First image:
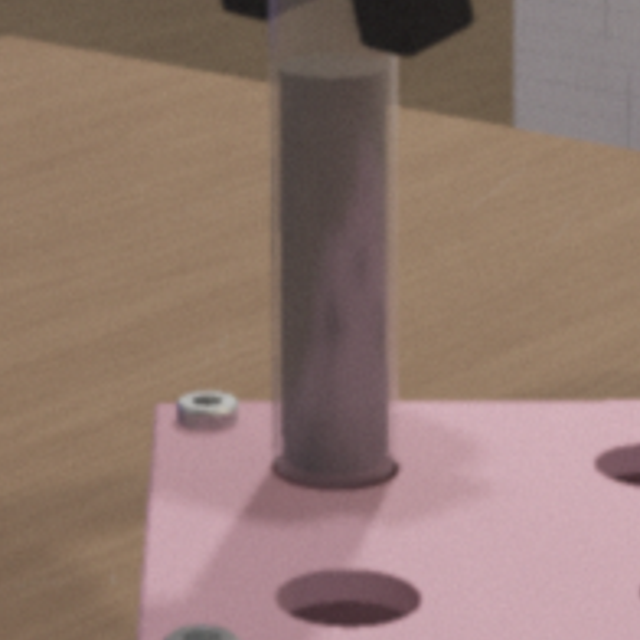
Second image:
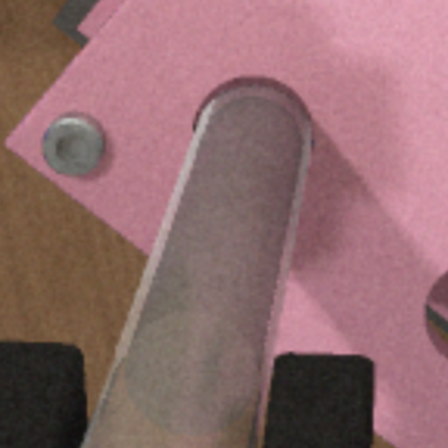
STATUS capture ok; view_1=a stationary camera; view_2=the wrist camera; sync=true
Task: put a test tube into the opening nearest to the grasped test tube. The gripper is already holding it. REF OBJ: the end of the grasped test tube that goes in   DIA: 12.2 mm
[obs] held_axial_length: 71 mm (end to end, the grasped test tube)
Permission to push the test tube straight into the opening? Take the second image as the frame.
Yes. It's lined up and straight, so guide it straight in.
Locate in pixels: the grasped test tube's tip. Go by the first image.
(335, 466)
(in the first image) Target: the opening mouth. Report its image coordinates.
(335, 467)
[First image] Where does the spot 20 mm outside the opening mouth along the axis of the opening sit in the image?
(334, 266)
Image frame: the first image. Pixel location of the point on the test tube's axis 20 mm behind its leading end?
(333, 265)
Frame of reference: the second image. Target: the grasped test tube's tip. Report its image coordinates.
(254, 136)
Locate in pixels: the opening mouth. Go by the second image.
(253, 133)
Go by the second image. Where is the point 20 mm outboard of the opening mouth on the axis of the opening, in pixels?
(226, 234)
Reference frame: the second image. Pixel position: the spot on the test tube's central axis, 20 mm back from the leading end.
(227, 238)
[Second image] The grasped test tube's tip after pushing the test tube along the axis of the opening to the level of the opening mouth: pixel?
(255, 135)
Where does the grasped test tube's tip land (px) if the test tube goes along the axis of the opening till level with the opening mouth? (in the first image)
(335, 468)
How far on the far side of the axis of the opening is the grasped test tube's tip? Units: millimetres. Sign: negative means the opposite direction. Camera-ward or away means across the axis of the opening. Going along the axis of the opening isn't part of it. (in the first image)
-0.2
